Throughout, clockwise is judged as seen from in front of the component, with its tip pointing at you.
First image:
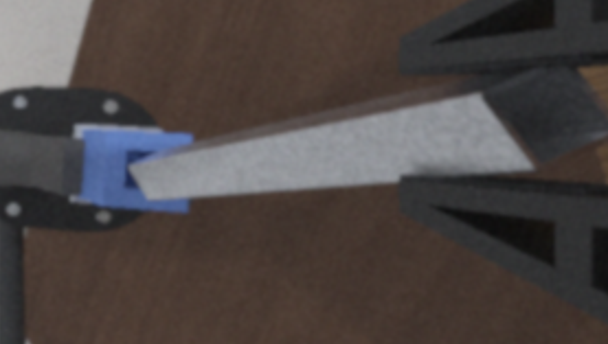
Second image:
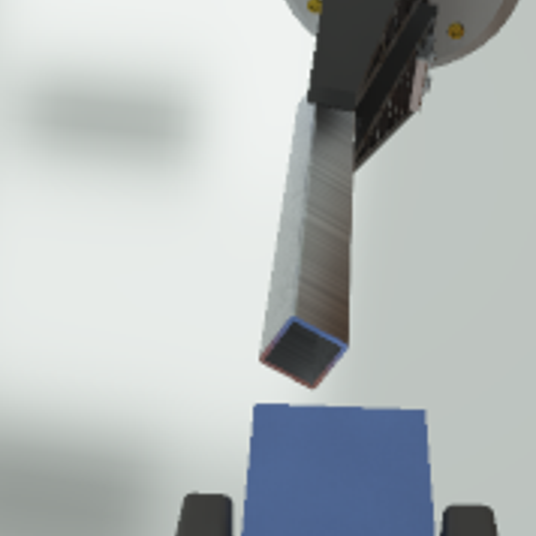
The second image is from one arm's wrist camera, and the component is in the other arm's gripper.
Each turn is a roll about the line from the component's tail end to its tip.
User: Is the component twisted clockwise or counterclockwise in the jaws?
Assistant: Clockwise
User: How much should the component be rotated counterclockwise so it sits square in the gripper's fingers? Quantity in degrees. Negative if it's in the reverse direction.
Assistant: +27
